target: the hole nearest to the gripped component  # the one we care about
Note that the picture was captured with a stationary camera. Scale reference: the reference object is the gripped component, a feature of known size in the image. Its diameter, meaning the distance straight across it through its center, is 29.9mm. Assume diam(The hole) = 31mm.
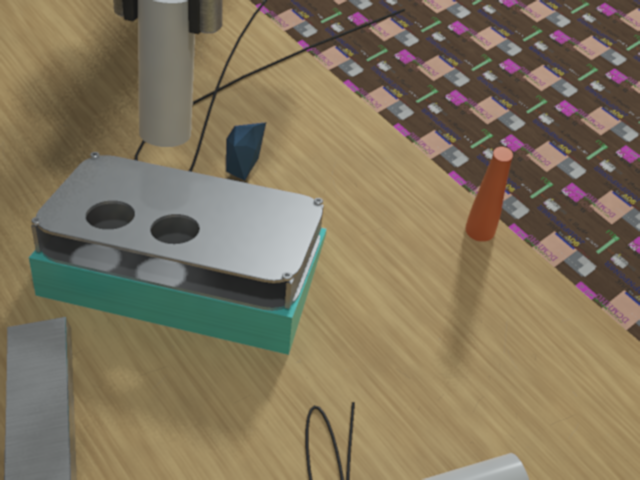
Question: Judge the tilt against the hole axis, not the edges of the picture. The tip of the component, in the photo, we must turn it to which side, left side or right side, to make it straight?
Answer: right

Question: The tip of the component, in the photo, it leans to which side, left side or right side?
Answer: left

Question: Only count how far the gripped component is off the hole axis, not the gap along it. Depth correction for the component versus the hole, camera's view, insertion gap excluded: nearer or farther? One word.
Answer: nearer

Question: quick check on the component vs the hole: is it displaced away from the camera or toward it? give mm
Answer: away from the camera, 5.7 mm

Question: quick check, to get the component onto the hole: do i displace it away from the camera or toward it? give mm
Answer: toward the camera, 5.7 mm

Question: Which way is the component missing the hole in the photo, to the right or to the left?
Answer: It's missing it to the left.

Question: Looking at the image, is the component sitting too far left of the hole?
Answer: Yes
